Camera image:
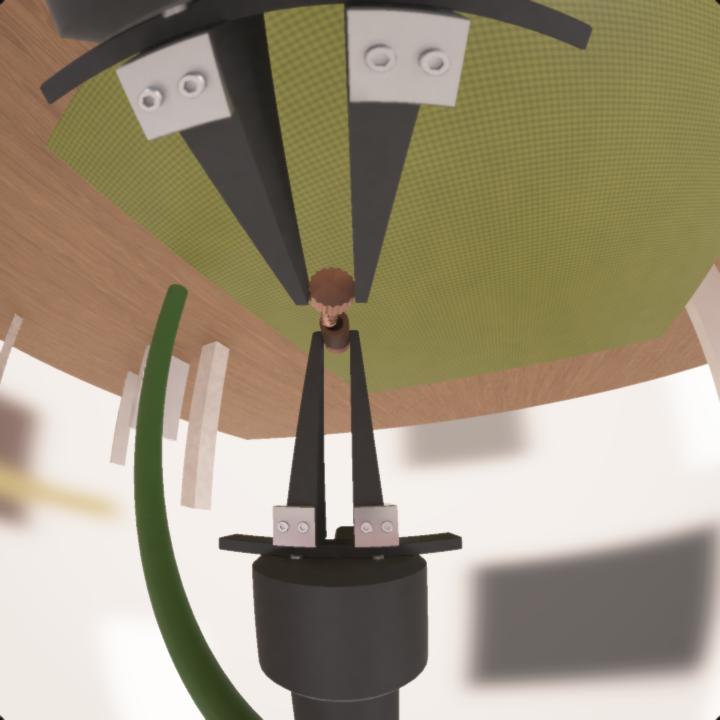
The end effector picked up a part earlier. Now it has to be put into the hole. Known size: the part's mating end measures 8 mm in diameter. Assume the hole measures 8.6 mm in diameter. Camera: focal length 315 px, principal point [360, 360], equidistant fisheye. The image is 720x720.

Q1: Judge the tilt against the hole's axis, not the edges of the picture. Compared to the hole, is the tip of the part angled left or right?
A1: Left.

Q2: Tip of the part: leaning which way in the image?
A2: Left

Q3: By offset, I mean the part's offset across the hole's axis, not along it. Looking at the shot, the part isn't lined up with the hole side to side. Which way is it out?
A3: Left

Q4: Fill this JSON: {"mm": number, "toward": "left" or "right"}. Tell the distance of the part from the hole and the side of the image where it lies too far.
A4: {"mm": 2.2, "toward": "left"}

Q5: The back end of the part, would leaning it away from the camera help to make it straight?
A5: Yes

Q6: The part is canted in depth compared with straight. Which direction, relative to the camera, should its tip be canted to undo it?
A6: Toward the camera
